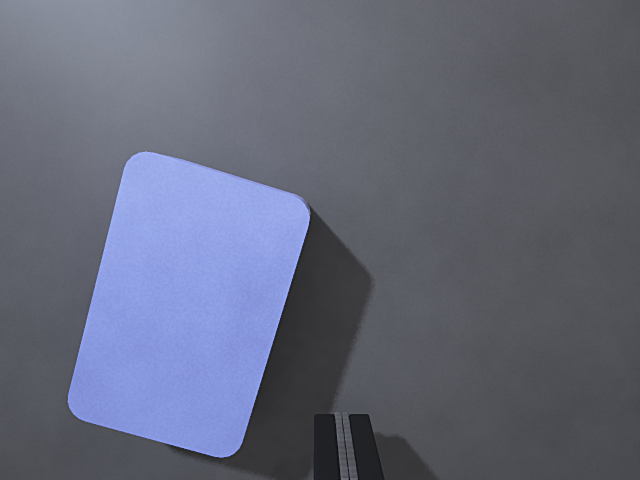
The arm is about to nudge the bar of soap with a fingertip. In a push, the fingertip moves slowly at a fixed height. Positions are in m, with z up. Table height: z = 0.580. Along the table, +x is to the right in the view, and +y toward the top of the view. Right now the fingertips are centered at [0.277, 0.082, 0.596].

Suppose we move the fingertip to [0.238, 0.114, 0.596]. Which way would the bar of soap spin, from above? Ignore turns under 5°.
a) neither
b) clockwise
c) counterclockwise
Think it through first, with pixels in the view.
The push goes from [341, 438] to [227, 352].
In the view, it goes mostly left.
The center of mass is at [197, 300].
The push's line passes below the center of mass.
Pushing left, below the center of mass, turns it clockwise.
Answer: b

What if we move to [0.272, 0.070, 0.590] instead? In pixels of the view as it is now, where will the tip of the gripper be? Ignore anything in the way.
[325, 456]

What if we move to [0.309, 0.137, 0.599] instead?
[439, 285]

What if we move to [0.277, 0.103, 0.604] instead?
[343, 393]

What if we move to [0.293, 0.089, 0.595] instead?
[384, 416]
